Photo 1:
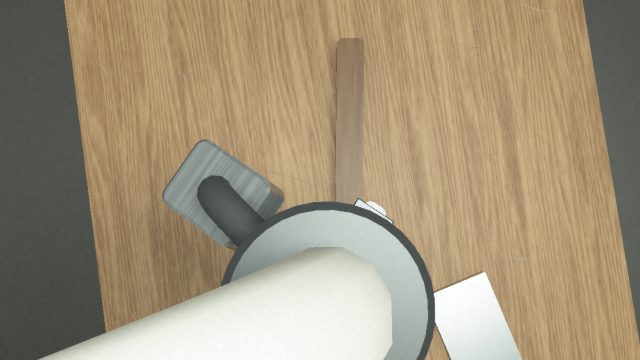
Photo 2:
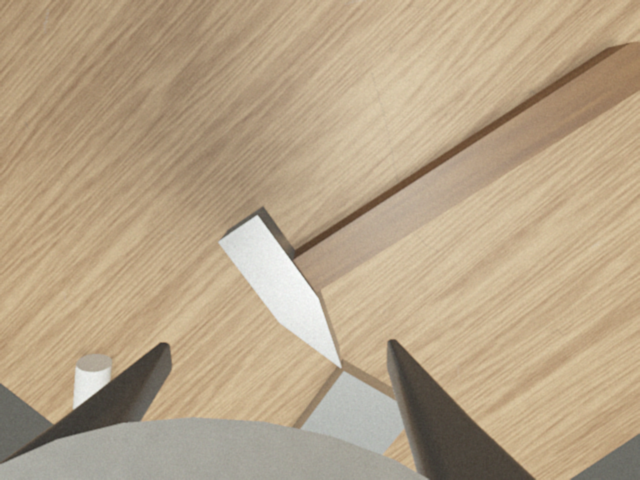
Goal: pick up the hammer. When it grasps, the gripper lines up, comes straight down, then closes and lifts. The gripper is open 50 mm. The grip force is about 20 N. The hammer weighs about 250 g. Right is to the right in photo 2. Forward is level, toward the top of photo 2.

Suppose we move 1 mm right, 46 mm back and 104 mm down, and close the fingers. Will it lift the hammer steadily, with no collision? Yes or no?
Yes

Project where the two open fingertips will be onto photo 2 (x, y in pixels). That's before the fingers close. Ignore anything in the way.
(249, 328) and (353, 327)

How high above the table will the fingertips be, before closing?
10 mm
